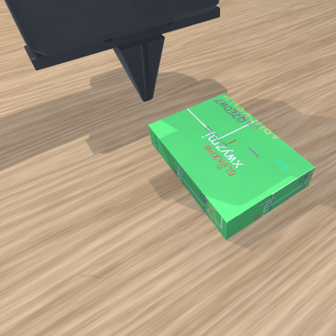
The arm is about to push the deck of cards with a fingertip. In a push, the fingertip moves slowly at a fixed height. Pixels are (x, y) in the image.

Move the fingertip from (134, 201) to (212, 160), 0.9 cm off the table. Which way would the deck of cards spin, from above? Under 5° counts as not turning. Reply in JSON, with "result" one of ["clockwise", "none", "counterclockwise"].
{"result": "none"}

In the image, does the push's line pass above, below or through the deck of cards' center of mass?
Through it

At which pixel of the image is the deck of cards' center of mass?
(225, 154)
